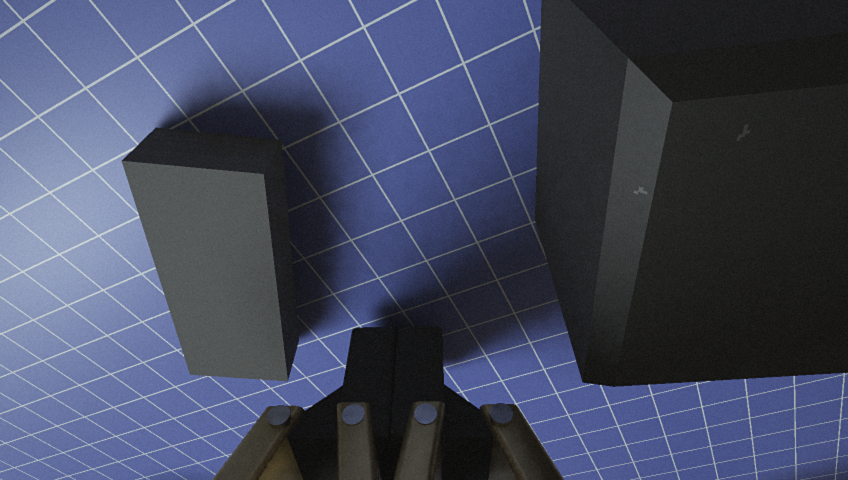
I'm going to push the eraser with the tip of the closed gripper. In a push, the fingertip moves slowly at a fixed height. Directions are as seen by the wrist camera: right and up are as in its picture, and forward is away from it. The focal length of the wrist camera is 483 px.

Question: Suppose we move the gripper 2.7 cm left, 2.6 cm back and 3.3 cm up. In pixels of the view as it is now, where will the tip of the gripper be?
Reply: (260, 225)

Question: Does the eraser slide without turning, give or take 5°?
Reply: No.

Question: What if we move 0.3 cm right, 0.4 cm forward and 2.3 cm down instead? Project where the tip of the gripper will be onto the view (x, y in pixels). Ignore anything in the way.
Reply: (412, 439)
